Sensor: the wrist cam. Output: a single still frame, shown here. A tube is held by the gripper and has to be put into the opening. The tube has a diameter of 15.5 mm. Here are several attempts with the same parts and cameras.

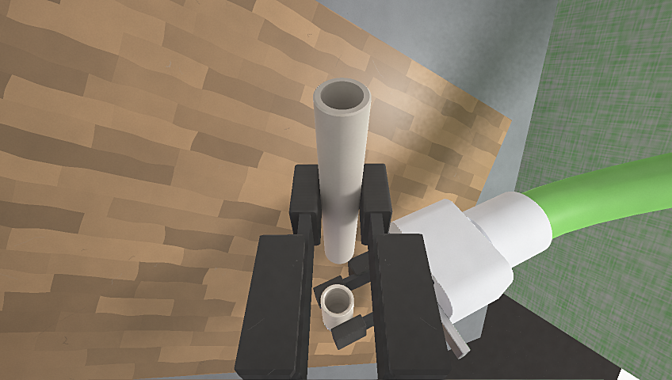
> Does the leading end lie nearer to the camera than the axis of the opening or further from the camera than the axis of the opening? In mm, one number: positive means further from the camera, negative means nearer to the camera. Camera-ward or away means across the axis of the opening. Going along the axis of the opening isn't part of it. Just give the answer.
-0.5
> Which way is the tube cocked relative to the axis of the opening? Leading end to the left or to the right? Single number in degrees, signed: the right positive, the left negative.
-1

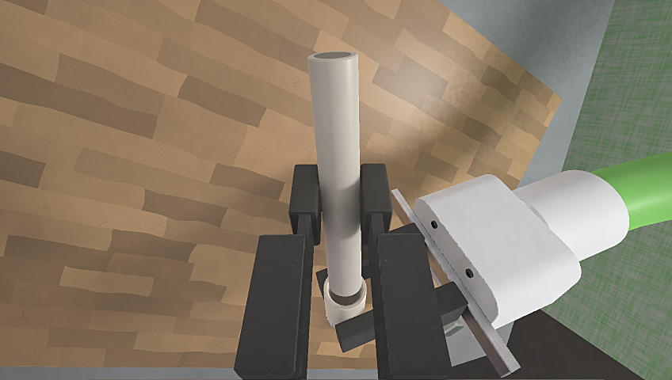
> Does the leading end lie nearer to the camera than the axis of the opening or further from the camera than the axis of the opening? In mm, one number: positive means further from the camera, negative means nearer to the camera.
-5.9
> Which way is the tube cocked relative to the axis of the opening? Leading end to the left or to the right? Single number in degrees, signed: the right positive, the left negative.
3

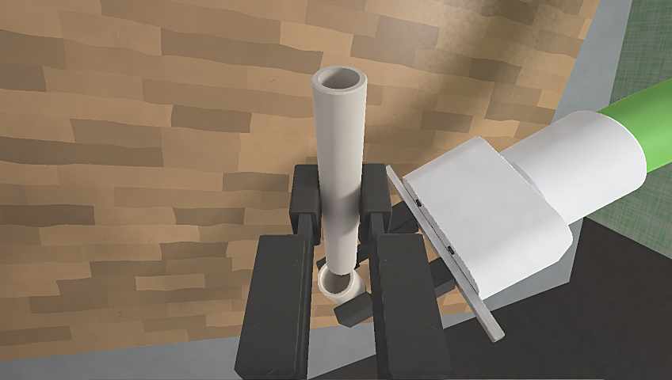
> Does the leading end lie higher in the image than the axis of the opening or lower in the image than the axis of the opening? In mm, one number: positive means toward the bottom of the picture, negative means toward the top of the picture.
-0.5
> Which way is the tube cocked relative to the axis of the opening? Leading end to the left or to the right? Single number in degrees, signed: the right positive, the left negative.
-16

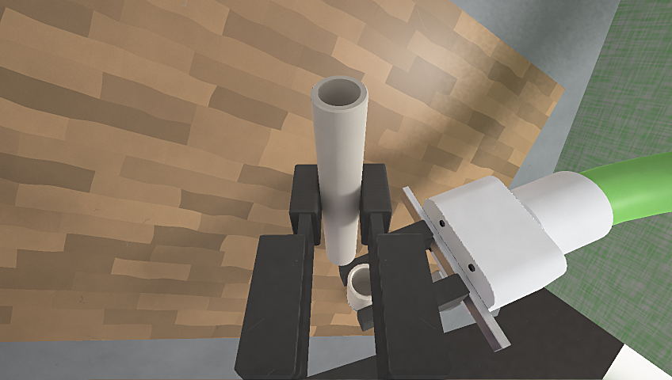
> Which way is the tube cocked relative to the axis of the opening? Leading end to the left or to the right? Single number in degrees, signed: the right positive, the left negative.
0

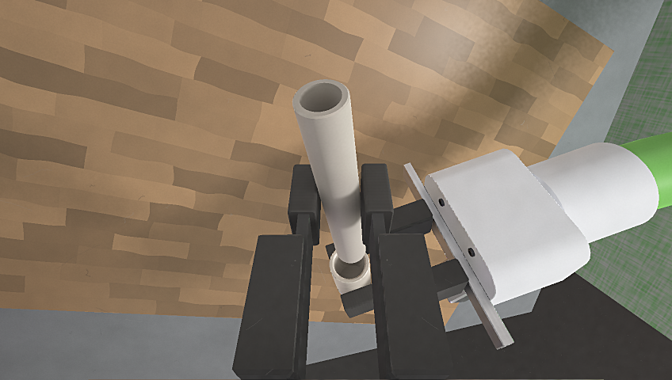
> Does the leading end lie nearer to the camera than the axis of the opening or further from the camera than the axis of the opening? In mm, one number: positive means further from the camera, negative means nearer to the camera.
0.9
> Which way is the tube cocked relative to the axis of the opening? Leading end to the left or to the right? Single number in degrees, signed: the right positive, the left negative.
0

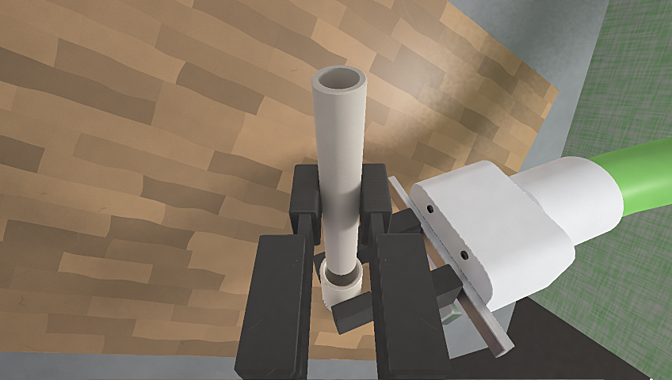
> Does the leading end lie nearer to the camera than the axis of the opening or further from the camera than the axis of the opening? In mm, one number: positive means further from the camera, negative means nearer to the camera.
0.0
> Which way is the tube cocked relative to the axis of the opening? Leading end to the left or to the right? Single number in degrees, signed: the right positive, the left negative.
0

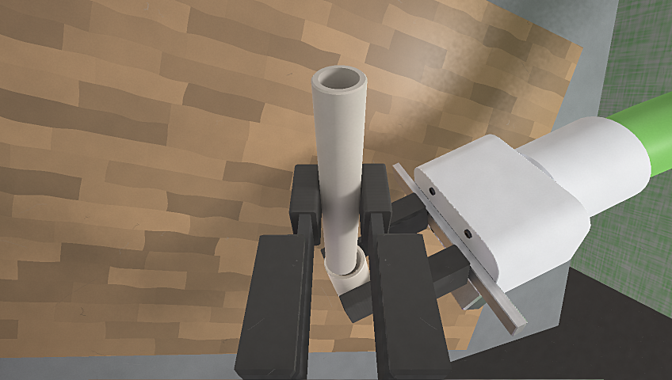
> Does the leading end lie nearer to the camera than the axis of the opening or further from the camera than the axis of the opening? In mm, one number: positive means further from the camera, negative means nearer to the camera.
-5.9
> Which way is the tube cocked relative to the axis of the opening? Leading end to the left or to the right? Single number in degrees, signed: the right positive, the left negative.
-10

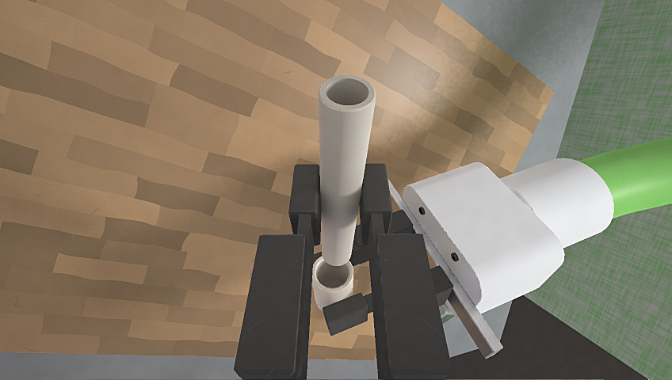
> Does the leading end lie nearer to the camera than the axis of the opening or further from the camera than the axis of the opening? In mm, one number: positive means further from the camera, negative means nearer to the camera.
5.4
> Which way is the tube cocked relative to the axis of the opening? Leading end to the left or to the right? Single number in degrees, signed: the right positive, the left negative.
-2
